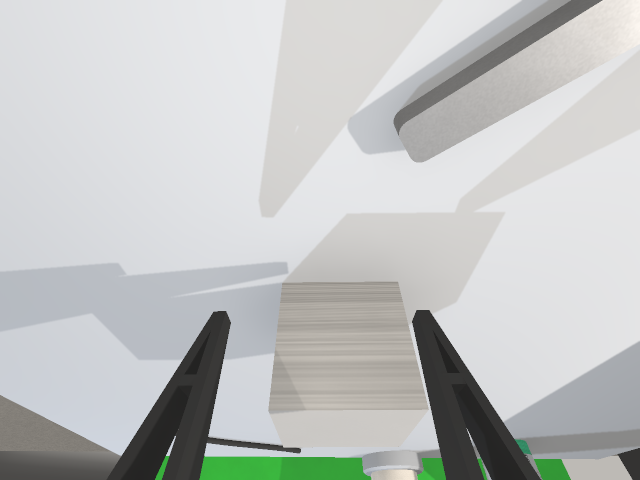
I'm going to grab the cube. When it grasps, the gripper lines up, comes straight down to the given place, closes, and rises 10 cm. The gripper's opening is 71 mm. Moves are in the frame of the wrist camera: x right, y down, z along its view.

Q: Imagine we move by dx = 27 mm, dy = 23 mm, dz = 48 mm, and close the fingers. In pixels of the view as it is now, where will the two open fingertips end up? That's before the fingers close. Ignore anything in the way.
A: [305, 335] and [436, 335]

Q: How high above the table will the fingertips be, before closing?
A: 15 mm

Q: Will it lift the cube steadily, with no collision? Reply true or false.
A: false

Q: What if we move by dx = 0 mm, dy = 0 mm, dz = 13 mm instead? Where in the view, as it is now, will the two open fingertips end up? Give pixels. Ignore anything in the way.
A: [238, 309] and [404, 307]

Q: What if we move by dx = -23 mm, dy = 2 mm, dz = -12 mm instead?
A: [152, 332] and [359, 331]

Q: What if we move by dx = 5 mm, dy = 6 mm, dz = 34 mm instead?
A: [260, 311] and [402, 310]

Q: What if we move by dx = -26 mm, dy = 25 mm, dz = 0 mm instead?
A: [161, 383] and [347, 382]

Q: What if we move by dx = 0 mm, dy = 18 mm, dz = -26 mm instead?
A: [201, 400] and [442, 399]

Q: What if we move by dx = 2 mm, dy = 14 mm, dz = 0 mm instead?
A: [234, 352] and [419, 351]
